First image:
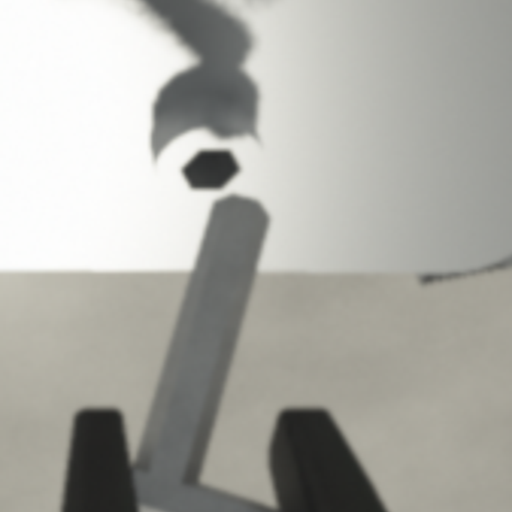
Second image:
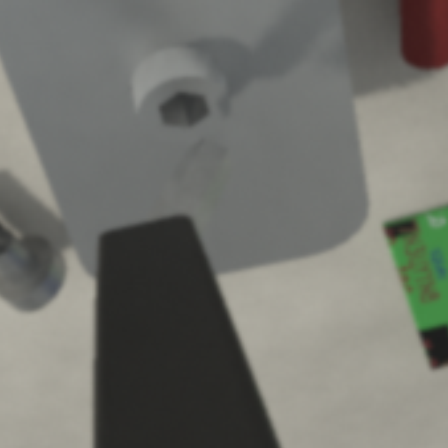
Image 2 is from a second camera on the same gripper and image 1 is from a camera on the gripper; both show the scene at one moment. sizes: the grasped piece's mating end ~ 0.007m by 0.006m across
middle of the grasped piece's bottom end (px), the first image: (242, 206)
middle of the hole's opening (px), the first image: (210, 169)
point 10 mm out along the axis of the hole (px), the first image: (225, 226)
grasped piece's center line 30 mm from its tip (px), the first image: (174, 444)
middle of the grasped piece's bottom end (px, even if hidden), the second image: (210, 158)
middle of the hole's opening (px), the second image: (184, 110)
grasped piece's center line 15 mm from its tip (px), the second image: (181, 213)
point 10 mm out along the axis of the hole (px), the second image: (196, 160)
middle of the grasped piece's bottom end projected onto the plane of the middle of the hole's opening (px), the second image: (199, 117)
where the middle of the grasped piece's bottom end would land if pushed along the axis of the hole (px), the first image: (229, 159)
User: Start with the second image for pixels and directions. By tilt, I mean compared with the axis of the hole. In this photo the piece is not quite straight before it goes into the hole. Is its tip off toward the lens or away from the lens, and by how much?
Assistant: Away from the lens, 22°
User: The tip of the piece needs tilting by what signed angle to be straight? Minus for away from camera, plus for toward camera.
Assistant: +22°
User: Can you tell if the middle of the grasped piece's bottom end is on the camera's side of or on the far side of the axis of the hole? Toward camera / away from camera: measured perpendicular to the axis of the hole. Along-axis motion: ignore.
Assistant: far side
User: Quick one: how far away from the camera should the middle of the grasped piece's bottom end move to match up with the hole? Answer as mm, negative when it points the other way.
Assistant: -2.0
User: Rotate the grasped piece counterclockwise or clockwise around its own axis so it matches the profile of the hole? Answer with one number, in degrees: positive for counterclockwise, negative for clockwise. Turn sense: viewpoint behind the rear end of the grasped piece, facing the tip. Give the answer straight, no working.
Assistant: -1
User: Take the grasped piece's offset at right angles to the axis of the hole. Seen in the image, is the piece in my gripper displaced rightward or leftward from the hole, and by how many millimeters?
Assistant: Rightward, 1.8 mm
